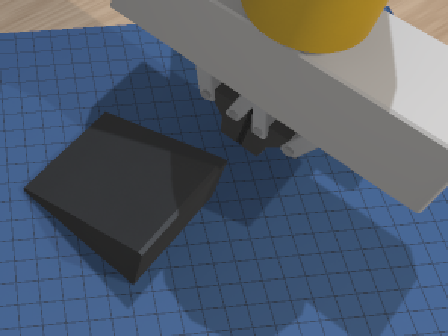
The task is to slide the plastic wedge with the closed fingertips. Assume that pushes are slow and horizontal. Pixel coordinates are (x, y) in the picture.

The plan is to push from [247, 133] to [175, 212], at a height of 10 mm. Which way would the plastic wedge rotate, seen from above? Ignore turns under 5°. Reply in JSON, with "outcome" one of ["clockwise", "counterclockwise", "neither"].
{"outcome": "clockwise"}
